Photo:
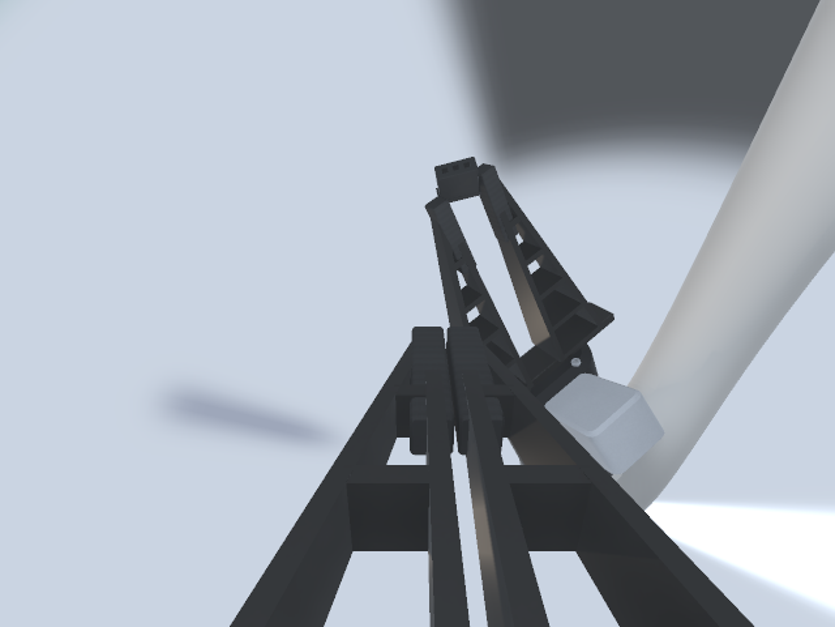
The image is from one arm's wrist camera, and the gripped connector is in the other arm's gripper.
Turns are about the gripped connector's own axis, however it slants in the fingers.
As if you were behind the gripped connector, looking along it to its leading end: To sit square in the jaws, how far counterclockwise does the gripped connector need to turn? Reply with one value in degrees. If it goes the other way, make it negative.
-27
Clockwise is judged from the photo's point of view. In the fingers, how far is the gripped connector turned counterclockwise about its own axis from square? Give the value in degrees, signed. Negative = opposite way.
-27
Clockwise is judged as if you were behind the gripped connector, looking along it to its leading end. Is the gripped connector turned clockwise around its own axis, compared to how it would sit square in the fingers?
no
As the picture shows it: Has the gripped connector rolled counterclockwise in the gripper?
no
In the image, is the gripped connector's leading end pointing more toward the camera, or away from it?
toward
